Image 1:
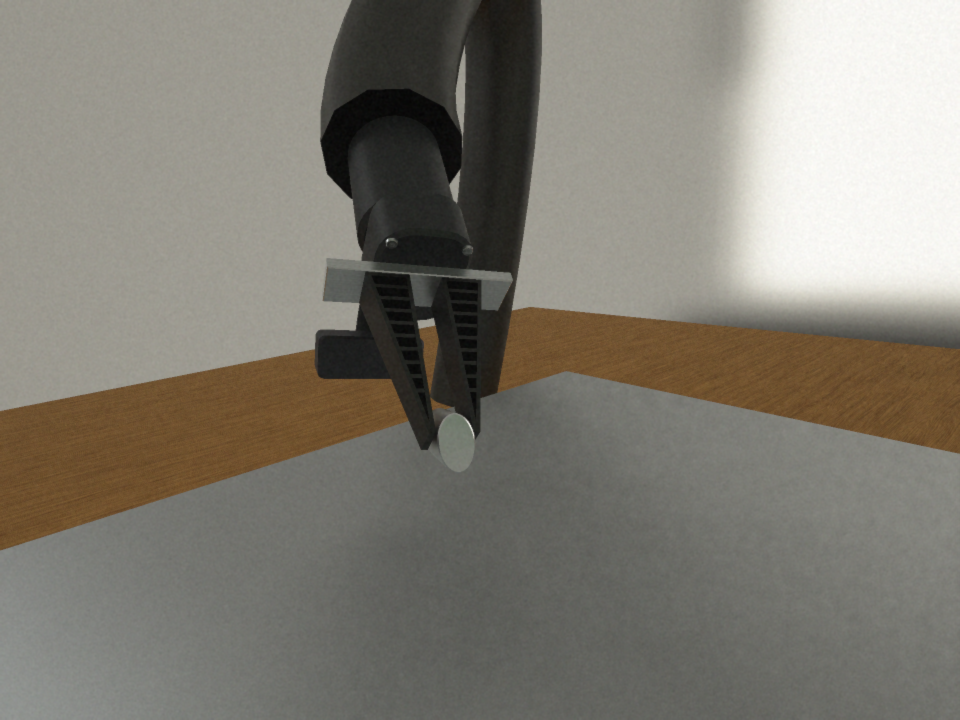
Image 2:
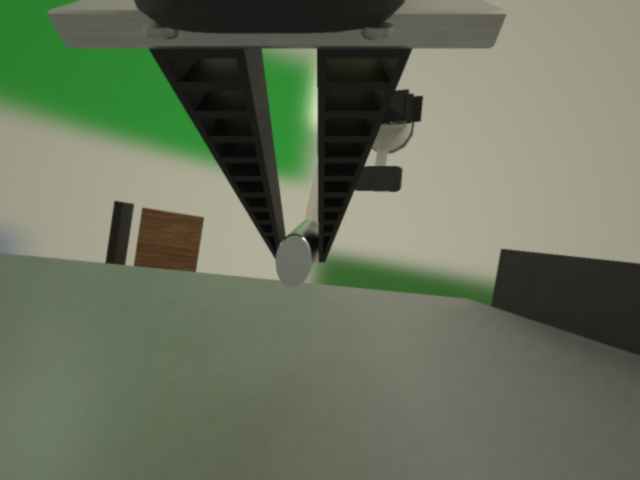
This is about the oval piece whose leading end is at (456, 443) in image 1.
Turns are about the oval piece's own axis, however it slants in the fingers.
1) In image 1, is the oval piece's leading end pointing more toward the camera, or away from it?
Toward
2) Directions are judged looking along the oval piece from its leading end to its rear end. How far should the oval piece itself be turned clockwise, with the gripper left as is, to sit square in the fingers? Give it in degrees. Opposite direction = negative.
7.6
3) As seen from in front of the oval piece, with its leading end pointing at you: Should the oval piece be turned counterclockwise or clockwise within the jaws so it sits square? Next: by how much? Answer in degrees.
7.6 degrees clockwise
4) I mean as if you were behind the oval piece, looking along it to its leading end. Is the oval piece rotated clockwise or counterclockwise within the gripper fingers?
Clockwise
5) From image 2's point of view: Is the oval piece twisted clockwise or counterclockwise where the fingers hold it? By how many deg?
7.6 degrees clockwise
